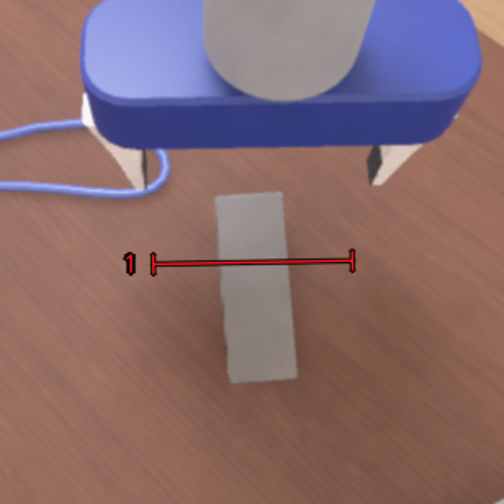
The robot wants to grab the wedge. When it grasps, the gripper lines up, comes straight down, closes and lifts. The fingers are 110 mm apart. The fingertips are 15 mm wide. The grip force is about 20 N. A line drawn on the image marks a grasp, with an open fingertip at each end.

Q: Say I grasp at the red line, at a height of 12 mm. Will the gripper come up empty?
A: No
